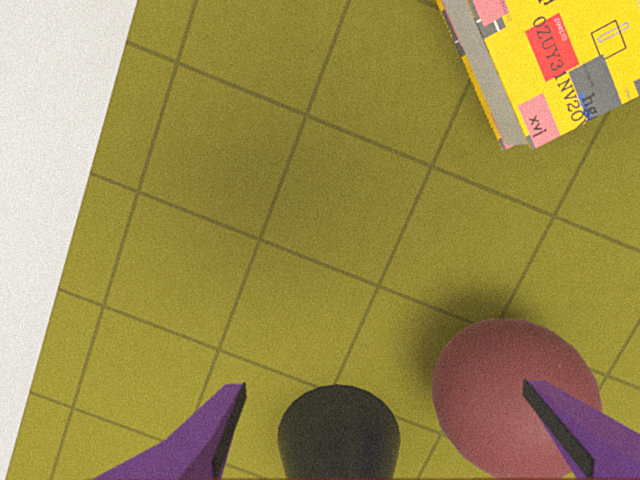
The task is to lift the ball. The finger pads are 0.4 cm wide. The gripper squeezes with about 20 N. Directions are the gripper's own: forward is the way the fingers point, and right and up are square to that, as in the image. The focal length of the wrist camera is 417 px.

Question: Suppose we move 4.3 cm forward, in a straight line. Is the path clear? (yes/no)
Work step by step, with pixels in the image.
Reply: Path of the gripper's tip: [382, 388] to [368, 318]
Height above the table: 9.3 cm to 5.0 cm
Nothing is in the way.
Answer: yes
